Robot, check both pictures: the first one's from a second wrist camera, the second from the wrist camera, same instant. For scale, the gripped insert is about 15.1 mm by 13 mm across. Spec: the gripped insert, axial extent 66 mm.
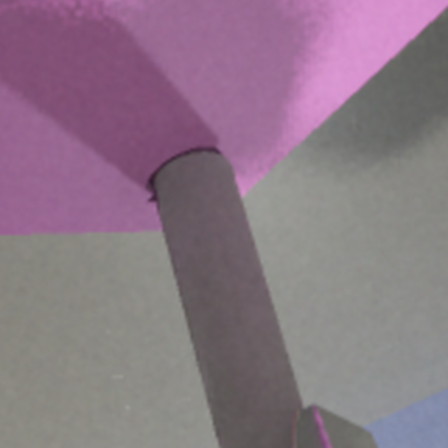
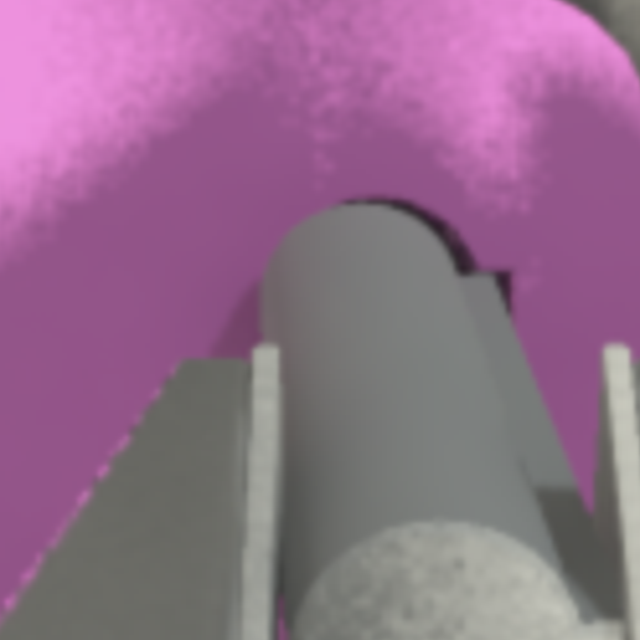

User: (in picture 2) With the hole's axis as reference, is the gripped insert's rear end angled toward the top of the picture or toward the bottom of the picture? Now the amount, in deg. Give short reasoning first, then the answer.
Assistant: Tip at [359, 298]
50 mm back along its center line: [411, 544]
If it were straight, that would be at [380, 331]
The difference has a component of 214.8 px toward the bottom of the picture
At about 20.34 px/mm, that's 214.8 / 20.34 = 10.6 mm
Its rear end leans asin(10.6 / 50) = 12° that way, so its tip points toward the top of the picture
So: 12° down
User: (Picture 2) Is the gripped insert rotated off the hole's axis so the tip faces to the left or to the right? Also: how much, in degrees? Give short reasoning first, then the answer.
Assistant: Tip at [359, 298]
50 mm back along its center line: [411, 544]
If it were straight, that would be at [380, 331]
The difference has a component of 32.5 px to the right
At about 20.56 px/mm, that's 32.5 / 20.56 = 1.6 mm
Its rear end leans asin(1.6 / 50) = 2° that way, so its tip points to the left
So: 2° left
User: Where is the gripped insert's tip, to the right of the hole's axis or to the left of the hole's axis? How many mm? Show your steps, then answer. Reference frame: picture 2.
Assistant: Tip at [359, 298], hole at [378, 299]
Gap along the axis ≈ 1.4 mm
Pushed straight in, it lands at [358, 298]
Its miss has a component of 19.5 px to the left
Scale that way ≈ 15.22 px/mm
Offset = 19.5 / 15.22 = 1.3 mm
So: 1.3 mm left
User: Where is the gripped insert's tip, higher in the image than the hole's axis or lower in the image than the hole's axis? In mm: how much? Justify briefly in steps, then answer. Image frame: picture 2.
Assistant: Tip at [359, 298], hole at [378, 299]
Gap along the axis ≈ 1.4 mm
Pushed straight in, it lands at [358, 298]
Its miss has a component of 1.2 px toward the top of the picture
Scale that way ≈ 15.1 px/mm
Offset = 1.2 / 15.1 = 0.1 mm
So: 0.1 mm higher
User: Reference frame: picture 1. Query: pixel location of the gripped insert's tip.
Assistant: [193, 174]
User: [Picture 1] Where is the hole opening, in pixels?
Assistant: [184, 171]
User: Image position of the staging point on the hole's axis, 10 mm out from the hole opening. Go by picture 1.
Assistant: [209, 223]
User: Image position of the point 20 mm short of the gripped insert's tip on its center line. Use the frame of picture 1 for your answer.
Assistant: [222, 280]
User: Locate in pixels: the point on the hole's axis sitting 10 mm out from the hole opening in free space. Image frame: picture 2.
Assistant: [382, 304]
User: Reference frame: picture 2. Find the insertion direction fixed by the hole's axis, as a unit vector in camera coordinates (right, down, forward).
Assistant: [-0.02, -0.07, 1.00]
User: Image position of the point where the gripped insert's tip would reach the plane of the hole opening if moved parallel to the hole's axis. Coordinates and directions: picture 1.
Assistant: [189, 167]
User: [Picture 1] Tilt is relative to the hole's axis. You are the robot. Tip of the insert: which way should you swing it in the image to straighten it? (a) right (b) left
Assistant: b
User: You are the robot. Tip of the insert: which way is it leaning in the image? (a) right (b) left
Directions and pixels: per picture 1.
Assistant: a
